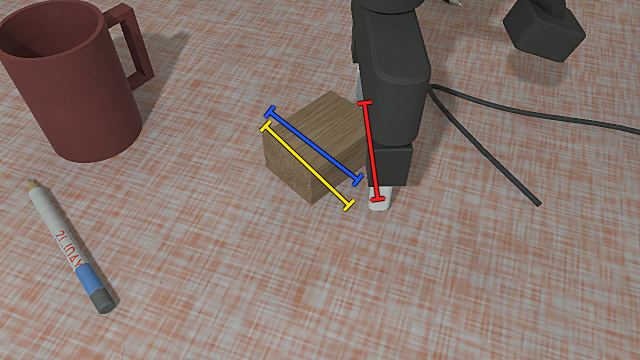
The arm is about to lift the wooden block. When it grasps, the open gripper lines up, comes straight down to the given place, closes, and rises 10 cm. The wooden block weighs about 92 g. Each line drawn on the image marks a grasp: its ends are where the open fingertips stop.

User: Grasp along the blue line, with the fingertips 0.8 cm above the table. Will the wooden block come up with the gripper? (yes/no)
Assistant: yes
